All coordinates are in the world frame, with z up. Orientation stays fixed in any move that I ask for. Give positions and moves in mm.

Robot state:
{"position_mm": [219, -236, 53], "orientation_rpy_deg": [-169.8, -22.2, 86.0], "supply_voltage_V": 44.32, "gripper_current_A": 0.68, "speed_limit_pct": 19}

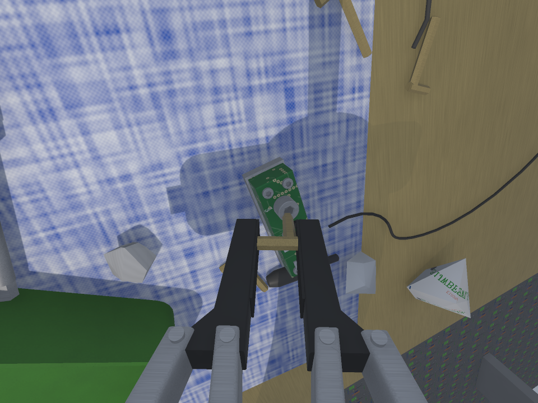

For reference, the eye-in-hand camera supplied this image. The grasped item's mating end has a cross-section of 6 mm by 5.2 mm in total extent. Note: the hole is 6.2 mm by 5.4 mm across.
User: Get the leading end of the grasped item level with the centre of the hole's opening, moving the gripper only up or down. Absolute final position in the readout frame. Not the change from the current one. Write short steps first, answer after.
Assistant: Now at [219, -236, 53]
Move by [0, 0, -2]
x: 219 + 0 = 219
y: -236 + 0 = -236
z: 53 - 2 = 51
So: [219, -236, 51]

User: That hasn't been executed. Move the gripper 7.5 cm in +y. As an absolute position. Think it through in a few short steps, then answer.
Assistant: Now at [219, -236, 53]
Move by [0, 75, 0]
x: 219 + 0 = 219
y: -236 + 75 = -161
z: 53 + 0 = 53
So: [219, -161, 53]
